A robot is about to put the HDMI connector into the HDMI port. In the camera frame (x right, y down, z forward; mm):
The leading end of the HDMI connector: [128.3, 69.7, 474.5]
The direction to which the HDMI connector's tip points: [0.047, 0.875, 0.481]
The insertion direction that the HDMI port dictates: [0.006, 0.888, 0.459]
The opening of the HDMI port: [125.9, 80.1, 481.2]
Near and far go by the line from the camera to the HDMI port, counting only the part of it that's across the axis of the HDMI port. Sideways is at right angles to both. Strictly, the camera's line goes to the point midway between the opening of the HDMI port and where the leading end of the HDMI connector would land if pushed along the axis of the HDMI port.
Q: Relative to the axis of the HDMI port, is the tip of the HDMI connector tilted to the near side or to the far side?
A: Far side
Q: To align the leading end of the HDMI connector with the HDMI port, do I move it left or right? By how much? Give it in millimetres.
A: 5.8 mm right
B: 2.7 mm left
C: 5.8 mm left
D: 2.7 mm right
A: B
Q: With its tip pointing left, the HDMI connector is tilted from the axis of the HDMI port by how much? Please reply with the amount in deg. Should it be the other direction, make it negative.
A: -2
